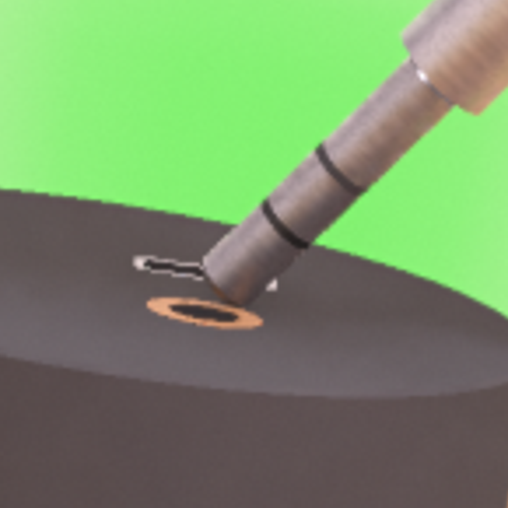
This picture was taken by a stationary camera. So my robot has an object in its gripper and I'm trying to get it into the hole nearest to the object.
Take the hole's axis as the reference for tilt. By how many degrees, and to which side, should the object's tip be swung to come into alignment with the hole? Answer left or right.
34 degrees, right
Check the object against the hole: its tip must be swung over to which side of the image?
Right
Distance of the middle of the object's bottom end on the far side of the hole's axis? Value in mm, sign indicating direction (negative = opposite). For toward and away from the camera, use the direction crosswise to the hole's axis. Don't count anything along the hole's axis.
6.3
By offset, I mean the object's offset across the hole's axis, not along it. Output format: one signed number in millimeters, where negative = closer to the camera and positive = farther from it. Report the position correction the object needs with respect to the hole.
-6.3
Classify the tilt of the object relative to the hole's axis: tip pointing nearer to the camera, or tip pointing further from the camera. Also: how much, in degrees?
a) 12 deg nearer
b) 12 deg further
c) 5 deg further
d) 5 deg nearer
b
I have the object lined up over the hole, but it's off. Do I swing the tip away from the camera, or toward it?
Toward the camera.
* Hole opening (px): (204, 313)
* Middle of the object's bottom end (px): (219, 288)
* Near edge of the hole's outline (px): (203, 320)
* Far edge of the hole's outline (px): (205, 306)
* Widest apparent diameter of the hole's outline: 72 px
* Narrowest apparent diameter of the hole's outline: 14 px
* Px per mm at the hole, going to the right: 10.4
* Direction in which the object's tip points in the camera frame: [-0.65, 0.58, 0.48]
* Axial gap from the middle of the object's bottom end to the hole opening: 1.4 mm
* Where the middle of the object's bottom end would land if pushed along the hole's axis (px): (217, 302)
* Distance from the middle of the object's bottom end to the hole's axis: 6.4 mm
